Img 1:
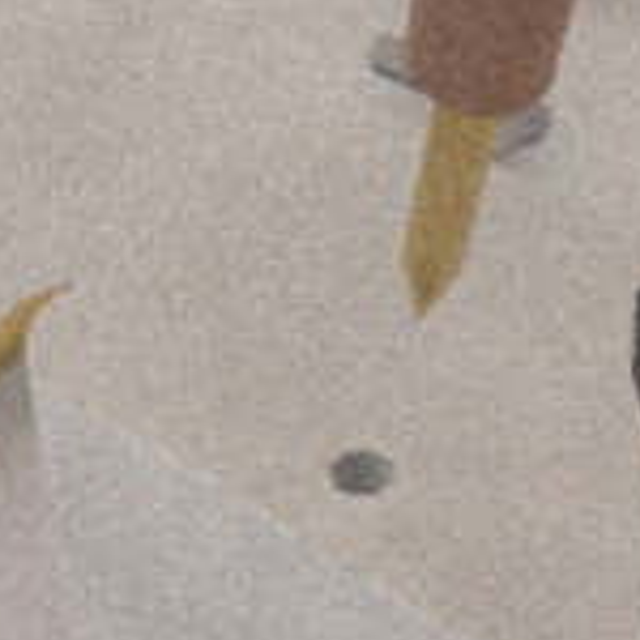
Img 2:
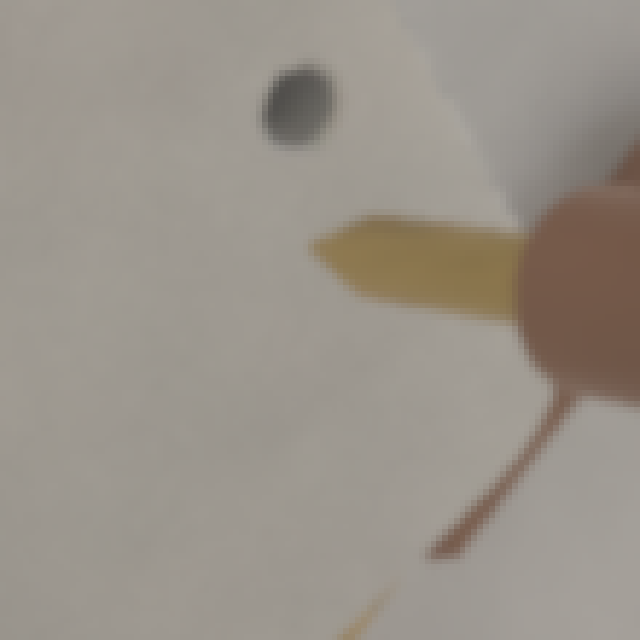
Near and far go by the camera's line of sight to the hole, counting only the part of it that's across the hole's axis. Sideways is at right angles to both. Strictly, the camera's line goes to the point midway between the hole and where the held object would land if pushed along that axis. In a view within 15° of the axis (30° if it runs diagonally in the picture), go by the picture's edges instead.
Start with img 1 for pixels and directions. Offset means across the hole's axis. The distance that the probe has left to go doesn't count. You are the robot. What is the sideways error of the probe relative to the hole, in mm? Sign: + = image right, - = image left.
+5.2 mm
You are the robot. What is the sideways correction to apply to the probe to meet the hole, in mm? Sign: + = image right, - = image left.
-5.2 mm
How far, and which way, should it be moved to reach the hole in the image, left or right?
5.2 mm left
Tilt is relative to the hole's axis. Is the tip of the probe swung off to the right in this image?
No.
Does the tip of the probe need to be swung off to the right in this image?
Yes.
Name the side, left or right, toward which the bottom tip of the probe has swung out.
left
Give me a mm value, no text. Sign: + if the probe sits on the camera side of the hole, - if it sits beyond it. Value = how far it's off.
-7.0
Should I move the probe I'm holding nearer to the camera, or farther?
I should move it nearer.
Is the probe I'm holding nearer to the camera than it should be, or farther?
It's farther than it should be.
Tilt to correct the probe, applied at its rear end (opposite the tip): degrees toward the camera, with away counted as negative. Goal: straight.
-14°
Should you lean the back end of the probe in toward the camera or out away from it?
away
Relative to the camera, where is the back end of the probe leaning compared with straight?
Toward the camera
